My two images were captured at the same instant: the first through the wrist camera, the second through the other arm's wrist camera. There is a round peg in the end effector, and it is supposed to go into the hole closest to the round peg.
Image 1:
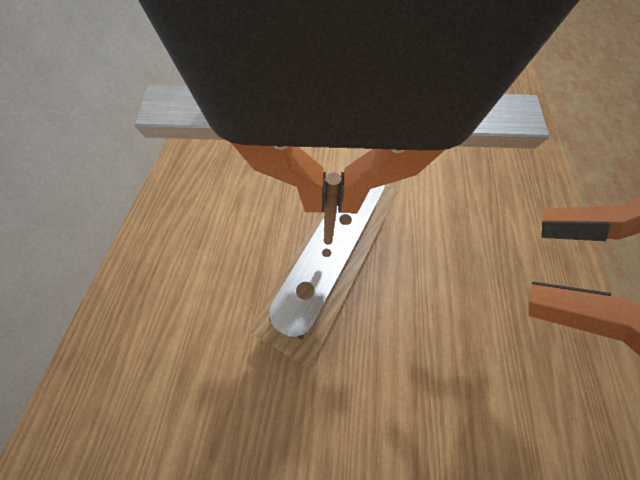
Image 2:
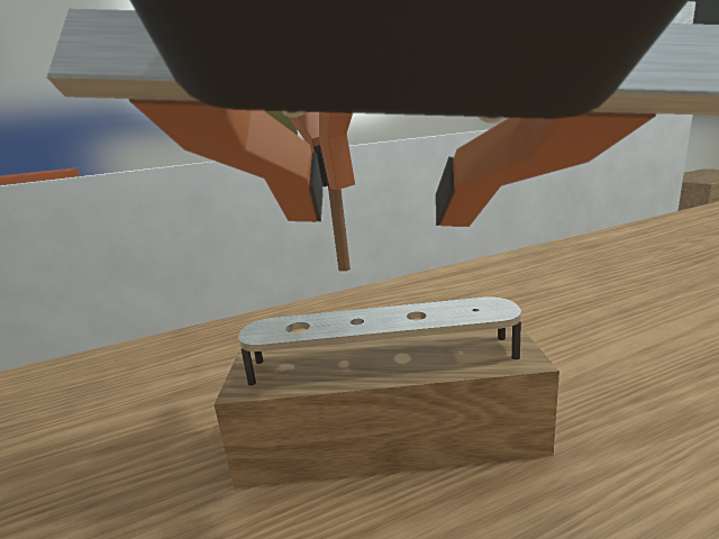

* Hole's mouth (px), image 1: (326, 252)
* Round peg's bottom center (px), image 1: (328, 240)
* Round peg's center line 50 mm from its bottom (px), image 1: (331, 203)
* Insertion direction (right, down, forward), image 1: [0.00, 0.42, 0.91]
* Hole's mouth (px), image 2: (357, 321)
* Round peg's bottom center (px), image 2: (344, 269)
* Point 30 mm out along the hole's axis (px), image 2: (352, 276)
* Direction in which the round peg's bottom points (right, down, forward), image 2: [0.10, 0.94, 0.34]
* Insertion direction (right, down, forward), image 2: [0.09, 0.94, 0.32]
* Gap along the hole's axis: 35.9 mm
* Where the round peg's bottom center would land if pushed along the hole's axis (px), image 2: (350, 324)
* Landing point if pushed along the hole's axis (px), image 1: (326, 258)
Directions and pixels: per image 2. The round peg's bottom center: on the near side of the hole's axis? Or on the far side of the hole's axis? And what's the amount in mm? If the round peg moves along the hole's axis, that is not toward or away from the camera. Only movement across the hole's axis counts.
Near side, 2.2 mm
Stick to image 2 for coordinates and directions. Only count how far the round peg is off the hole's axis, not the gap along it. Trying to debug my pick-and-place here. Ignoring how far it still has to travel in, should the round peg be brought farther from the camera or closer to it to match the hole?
Farther
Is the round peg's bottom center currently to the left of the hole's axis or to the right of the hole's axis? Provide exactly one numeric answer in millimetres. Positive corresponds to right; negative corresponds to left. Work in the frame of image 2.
-4.3
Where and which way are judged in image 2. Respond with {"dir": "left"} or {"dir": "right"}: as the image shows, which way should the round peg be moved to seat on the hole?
{"dir": "right"}
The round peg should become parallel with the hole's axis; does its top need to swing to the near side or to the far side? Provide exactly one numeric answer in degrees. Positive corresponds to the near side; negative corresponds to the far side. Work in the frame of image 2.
-0.7
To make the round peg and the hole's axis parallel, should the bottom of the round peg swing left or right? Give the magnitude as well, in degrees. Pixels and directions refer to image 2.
Left, 0.7°
